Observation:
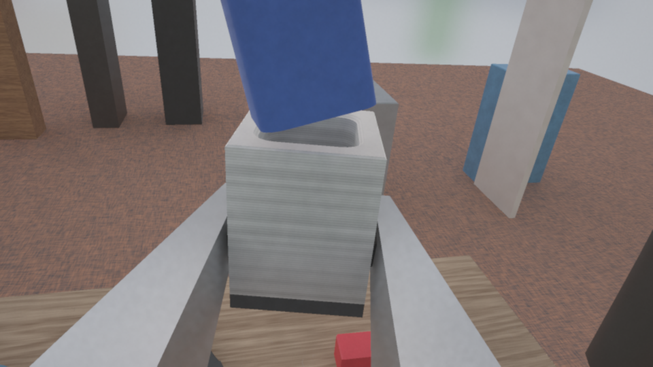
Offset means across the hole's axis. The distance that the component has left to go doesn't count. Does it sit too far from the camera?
No.

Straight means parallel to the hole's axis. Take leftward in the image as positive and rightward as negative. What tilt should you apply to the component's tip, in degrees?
15°

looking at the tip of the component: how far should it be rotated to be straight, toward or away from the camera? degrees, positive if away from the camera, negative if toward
+5°

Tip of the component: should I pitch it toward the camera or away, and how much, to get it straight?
Away, 5°

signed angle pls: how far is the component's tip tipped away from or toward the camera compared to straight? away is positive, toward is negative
-5°
